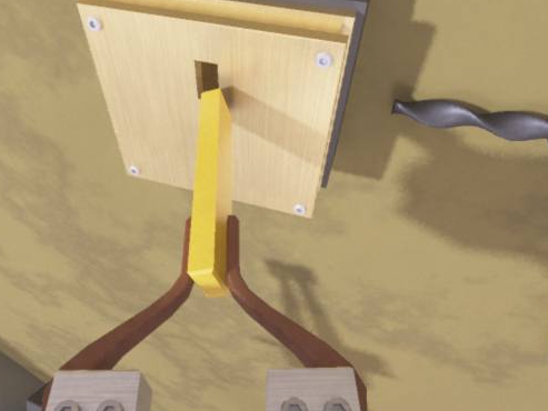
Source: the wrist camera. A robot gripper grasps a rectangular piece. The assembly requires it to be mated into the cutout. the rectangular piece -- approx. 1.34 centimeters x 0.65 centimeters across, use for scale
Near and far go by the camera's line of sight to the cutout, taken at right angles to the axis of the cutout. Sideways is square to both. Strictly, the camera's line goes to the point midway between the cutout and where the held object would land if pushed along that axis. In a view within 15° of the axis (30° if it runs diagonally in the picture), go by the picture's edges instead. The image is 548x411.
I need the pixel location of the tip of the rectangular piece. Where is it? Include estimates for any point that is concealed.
x=217, y=104
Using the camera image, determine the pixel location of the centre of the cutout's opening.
x=207, y=82
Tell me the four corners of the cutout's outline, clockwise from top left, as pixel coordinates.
x=194, y=59, x=217, y=63, x=219, y=102, x=197, y=98
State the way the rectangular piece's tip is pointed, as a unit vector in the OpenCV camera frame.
[-0.01, -0.79, 0.62]
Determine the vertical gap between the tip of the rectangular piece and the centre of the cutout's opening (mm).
4.2 mm
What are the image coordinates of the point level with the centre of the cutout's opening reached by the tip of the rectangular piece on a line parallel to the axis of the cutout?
x=221, y=98
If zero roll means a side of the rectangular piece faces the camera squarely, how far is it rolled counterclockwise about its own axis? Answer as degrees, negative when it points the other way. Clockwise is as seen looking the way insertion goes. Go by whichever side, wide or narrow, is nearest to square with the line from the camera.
20.9
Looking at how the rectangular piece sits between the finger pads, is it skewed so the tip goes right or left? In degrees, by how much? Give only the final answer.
0.0°
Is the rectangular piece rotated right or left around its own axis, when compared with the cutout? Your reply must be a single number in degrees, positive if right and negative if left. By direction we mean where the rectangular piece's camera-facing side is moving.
-16.0
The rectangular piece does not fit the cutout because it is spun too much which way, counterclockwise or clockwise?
counterclockwise
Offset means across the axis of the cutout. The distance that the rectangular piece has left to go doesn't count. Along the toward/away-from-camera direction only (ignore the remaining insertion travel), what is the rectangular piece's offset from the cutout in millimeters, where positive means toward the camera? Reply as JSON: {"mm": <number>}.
{"mm": -2.4}
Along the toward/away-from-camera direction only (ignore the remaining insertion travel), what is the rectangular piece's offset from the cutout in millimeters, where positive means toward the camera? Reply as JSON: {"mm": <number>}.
{"mm": -2.4}
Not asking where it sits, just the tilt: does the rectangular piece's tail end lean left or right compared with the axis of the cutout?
right
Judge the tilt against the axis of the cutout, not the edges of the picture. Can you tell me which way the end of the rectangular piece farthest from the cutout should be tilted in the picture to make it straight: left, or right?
Left
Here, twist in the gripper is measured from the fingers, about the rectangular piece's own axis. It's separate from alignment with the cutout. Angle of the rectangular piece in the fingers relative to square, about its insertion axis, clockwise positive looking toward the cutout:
-16.0°
